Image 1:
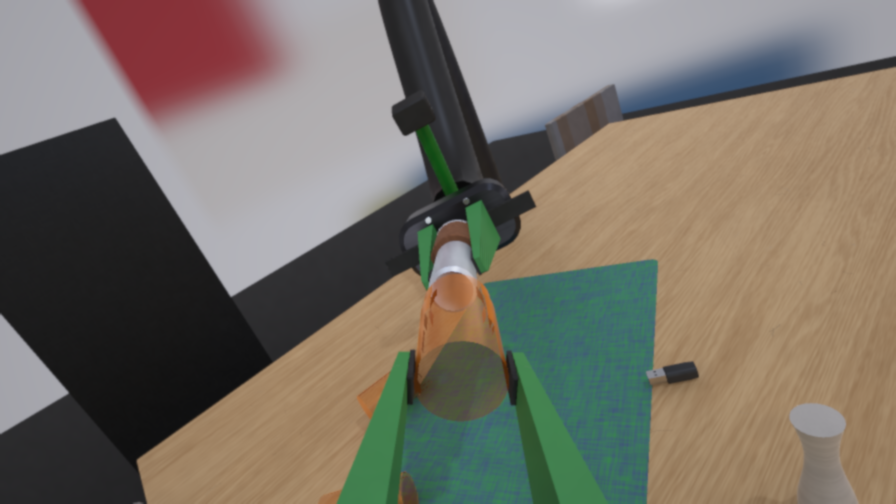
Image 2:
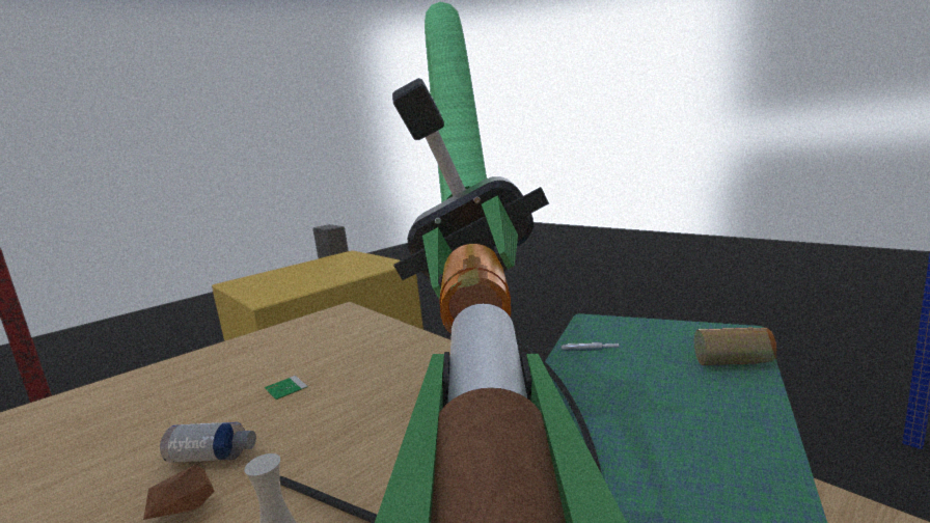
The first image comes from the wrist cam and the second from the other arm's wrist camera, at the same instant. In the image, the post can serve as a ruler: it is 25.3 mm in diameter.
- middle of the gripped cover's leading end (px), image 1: (457, 304)
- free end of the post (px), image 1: (452, 290)
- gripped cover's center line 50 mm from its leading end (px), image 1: (460, 365)
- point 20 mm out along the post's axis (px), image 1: (451, 305)
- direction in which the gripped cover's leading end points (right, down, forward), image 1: [-0.01, -0.35, 0.94]
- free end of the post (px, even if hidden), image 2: (482, 329)
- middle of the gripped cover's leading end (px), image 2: (475, 311)
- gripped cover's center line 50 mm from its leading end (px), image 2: (473, 278)
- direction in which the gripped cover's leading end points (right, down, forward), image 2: [0.00, 0.26, -0.96]
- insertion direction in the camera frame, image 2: [0.00, 0.37, -0.93]
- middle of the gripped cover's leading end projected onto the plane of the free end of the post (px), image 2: (476, 332)
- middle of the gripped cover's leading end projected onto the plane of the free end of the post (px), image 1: (458, 291)

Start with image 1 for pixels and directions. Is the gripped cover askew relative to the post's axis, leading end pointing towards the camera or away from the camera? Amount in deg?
towards, 5 degrees

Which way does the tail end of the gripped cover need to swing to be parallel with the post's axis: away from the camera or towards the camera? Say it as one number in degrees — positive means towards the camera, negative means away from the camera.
5

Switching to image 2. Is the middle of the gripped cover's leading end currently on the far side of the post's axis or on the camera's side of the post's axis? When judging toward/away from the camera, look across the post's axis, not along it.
far side

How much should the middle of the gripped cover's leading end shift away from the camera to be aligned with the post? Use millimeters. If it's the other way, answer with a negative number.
-1.2

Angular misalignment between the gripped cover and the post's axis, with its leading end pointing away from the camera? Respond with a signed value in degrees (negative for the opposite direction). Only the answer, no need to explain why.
-6

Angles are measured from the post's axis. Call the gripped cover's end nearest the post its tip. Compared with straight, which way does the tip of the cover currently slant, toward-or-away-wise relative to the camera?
Toward the camera
